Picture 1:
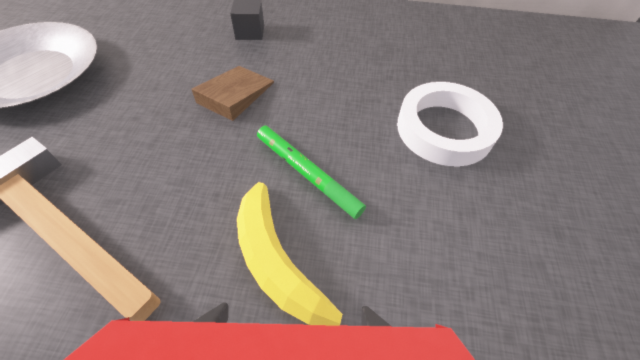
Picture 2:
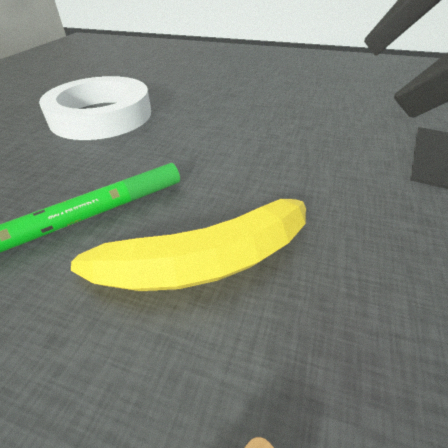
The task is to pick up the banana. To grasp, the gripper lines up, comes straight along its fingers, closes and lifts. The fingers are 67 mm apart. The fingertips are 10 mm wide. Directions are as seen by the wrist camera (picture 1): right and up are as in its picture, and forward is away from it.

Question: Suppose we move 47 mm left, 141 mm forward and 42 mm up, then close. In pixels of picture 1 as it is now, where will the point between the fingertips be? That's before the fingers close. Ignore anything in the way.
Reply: (254, 207)

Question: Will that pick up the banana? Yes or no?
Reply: Yes

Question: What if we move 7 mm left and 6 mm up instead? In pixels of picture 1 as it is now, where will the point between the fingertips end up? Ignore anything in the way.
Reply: (282, 302)

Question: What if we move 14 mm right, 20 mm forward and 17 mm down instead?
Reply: (321, 330)

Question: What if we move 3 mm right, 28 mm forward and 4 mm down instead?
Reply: (303, 301)

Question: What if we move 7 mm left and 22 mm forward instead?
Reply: (286, 298)

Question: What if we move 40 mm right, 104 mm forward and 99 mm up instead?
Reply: (354, 140)

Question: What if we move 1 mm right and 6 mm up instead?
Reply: (296, 301)

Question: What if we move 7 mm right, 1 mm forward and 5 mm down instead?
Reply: (308, 321)

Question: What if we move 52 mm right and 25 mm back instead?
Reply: (411, 335)
